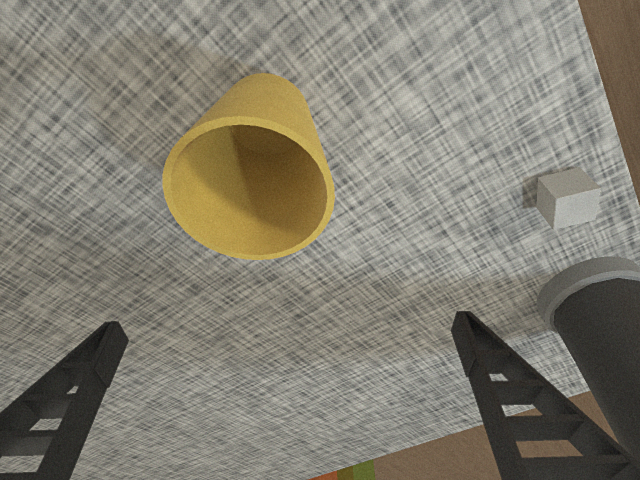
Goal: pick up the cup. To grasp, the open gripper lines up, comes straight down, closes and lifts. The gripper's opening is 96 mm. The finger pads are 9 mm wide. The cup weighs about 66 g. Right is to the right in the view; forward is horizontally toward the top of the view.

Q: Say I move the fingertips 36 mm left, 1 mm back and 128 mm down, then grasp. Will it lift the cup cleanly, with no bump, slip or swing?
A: No.

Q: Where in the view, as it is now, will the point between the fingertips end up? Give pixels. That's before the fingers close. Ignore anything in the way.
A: [232, 136]
